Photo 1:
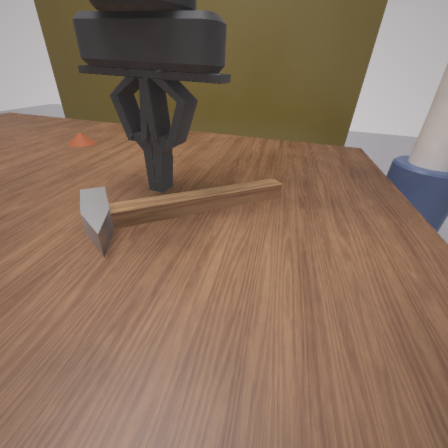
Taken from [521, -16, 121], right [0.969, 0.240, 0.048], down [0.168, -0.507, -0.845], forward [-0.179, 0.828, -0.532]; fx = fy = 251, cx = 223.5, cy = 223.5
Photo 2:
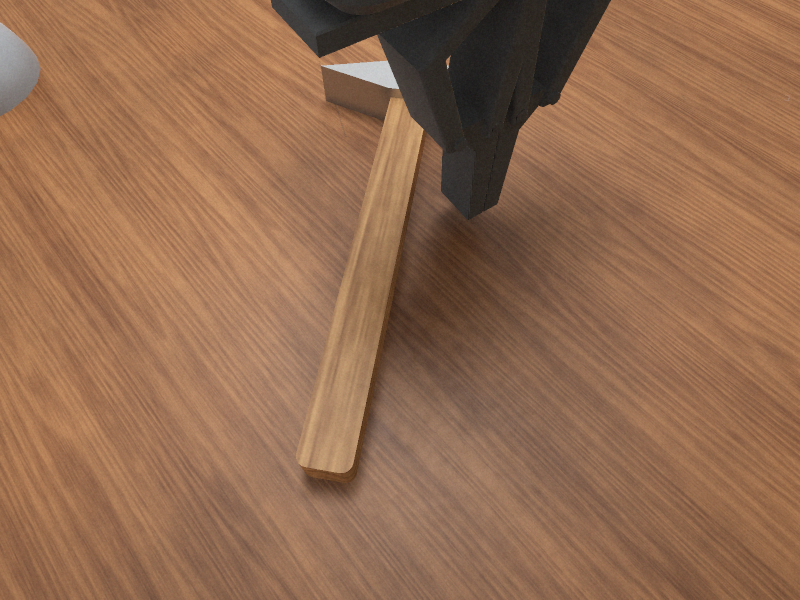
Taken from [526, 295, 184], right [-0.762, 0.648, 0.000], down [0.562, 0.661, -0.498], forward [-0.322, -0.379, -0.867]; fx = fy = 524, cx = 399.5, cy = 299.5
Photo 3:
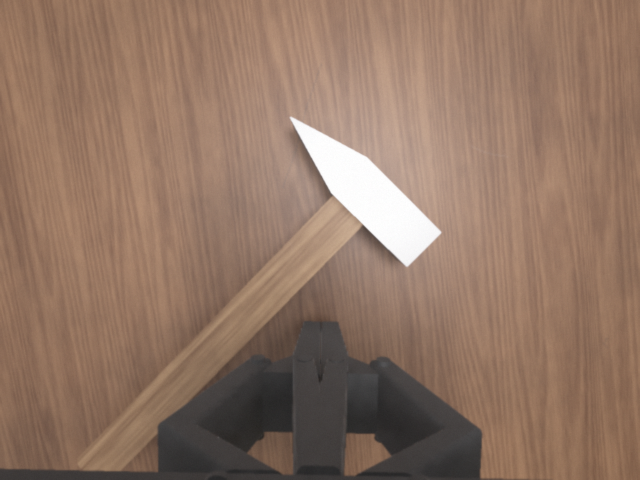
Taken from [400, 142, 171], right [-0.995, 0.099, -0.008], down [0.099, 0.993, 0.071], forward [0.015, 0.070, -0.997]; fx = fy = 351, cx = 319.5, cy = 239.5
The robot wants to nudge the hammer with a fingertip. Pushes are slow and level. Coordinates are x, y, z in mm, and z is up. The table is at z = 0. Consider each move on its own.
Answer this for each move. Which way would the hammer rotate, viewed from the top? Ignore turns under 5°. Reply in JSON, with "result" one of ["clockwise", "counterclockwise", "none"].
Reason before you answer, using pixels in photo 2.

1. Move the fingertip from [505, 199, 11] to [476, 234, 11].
Center of mass: [414, 111]
Path: [274, 329] to [396, 348]
Looking along the push, its line passes 125 mm right of the center of mass.
Pushing on the right turns it counterclockwise.
Answer: {"result": "counterclockwise"}

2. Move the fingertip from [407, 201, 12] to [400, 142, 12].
Center of mass: [414, 111]
Path: [468, 197] to [392, 117]
Looking along the push, its line passes 12 mm left of the center of mass.
Pushing on the left turns it clockwise.
Answer: {"result": "clockwise"}

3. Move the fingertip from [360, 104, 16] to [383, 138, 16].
Center of mass: [414, 111]
Path: [404, 37] to [414, 90]
Looking along the push, its line passes 1 mm left of the center of mass.
That leaves almost no lever to turn it.
Answer: {"result": "none"}
